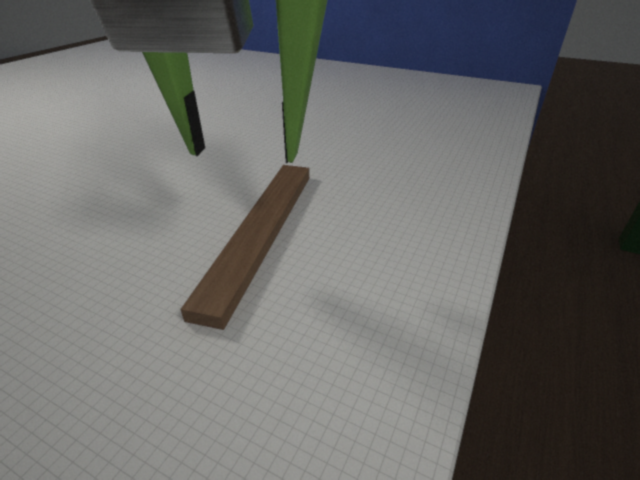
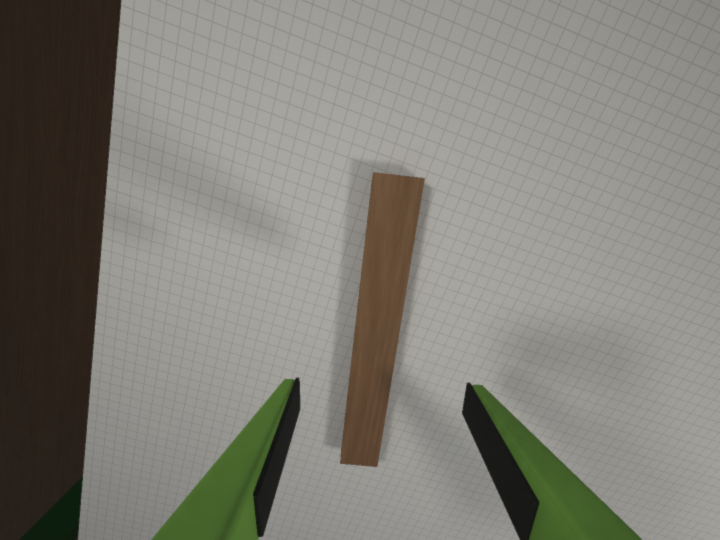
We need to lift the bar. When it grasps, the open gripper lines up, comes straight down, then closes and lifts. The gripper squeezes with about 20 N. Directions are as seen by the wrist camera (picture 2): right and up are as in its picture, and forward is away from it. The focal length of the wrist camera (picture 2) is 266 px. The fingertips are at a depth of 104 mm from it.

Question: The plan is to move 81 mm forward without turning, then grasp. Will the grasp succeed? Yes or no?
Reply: Yes

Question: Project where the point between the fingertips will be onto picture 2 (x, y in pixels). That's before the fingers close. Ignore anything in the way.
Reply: [372, 340]

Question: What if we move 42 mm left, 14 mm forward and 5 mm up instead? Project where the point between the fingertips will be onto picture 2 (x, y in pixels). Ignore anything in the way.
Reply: [283, 370]

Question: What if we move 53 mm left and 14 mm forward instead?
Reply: [260, 380]

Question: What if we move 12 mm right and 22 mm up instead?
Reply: [412, 338]

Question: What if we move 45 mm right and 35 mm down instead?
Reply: [495, 483]

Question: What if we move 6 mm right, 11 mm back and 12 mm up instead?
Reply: [402, 375]

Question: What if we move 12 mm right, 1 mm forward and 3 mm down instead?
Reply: [411, 402]

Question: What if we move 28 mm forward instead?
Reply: [377, 368]

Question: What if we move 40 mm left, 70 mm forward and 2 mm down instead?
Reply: [311, 348]
